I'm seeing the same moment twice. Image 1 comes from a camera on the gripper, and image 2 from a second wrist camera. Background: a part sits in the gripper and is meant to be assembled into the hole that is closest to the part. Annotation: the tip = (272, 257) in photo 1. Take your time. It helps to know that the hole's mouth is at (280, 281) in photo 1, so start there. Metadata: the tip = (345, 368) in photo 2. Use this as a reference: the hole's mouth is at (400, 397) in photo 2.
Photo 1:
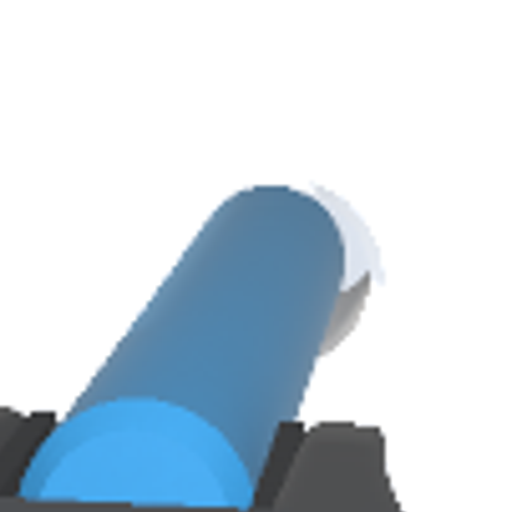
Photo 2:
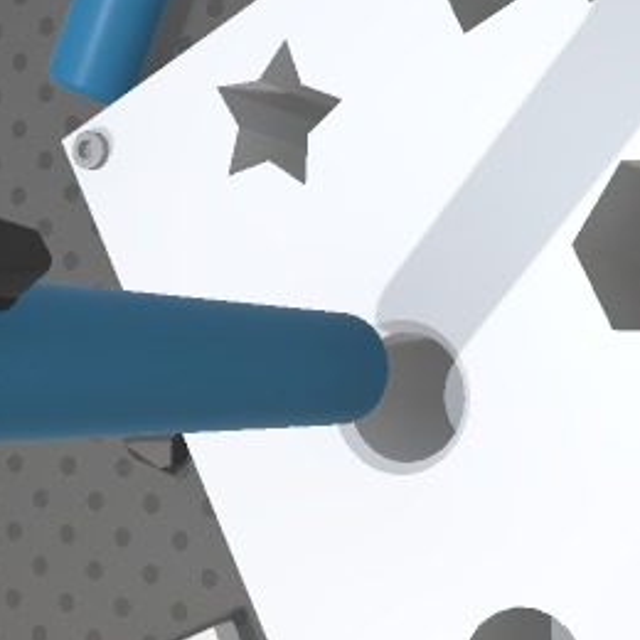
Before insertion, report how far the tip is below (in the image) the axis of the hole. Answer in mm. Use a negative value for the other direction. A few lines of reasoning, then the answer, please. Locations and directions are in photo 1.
Tip at (272, 257), hole at (280, 281)
Gap along the axis ≈ 11.2 mm
Pushed straight in, it lands at (282, 236)
Its miss has a component of 45.7 px toward the top of the picture
Scale that way ≈ 8.39 px/mm
Offset = 45.7 / 8.39 = 5.4 mm
=> -5.4
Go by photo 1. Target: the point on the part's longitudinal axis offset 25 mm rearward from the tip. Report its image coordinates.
(244, 312)
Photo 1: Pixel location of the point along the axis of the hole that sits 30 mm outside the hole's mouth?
(249, 349)
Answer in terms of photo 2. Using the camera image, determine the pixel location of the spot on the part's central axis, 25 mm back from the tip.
(242, 366)
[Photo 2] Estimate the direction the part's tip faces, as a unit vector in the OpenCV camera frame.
[0.32, 0.01, 0.95]
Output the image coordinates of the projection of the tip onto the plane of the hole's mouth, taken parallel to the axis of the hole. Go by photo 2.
(383, 369)
